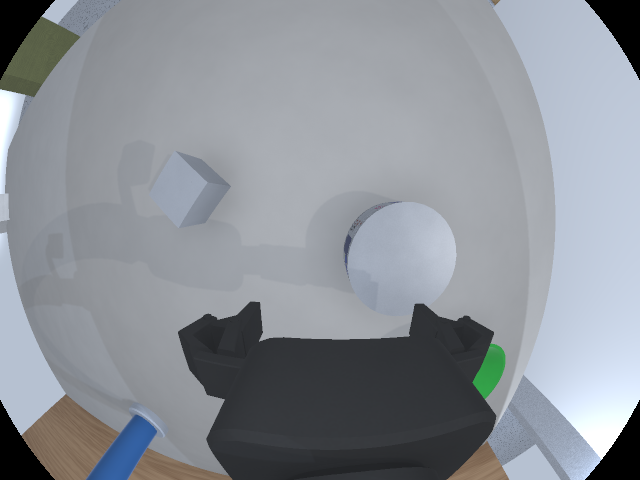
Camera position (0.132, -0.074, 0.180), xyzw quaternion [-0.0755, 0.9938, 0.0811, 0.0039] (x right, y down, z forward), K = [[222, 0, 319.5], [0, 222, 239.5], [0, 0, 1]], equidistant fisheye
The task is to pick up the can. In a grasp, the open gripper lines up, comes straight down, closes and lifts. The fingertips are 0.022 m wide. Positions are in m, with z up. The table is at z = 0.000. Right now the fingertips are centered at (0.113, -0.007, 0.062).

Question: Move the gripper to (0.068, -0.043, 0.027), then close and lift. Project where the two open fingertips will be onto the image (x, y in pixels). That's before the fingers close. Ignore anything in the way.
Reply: (341, 259) and (456, 260)

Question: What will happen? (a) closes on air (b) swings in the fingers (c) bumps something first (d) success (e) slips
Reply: d

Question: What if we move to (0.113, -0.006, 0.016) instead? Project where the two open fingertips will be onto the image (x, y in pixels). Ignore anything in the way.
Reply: (276, 291) and (391, 293)

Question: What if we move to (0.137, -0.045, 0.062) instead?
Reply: (226, 252) and (390, 256)

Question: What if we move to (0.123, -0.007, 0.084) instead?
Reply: (234, 333) and (409, 337)

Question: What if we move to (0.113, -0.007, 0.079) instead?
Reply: (253, 332) and (421, 333)

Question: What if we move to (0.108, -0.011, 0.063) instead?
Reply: (270, 314) and (421, 314)

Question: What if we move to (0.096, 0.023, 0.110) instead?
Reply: (271, 414) and (447, 404)

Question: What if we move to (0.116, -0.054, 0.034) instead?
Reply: (274, 235) and (410, 238)

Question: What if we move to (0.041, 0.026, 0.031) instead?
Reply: (358, 345) and (456, 336)
